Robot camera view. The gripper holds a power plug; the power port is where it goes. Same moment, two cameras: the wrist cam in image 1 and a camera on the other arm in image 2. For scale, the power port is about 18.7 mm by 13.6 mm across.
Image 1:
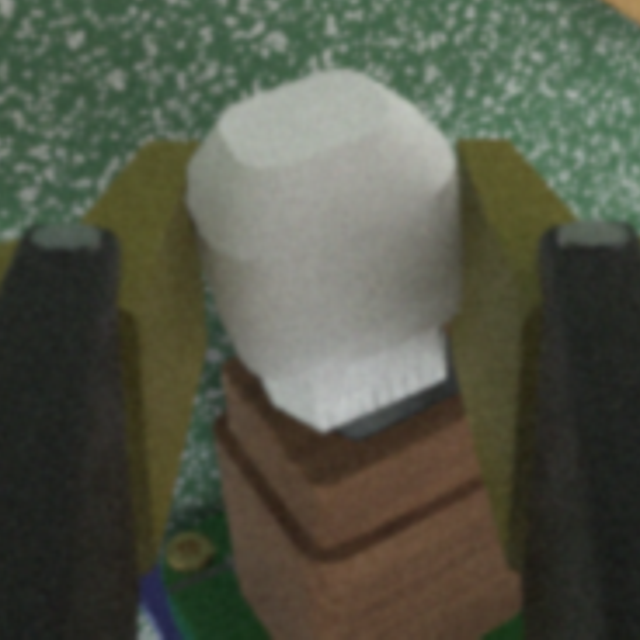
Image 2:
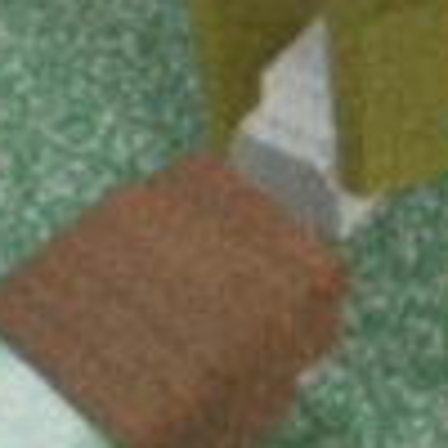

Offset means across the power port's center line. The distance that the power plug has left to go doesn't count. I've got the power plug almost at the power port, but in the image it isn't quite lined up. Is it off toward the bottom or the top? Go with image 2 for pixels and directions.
top
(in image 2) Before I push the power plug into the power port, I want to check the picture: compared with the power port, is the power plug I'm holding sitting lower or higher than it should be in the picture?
higher
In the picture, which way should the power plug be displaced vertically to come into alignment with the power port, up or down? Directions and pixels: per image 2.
Down
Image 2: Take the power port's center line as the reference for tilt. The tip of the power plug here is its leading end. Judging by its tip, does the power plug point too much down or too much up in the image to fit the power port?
down
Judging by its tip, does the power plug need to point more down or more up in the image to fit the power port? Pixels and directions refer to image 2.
up
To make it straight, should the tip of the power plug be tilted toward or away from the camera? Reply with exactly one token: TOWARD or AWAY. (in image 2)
AWAY
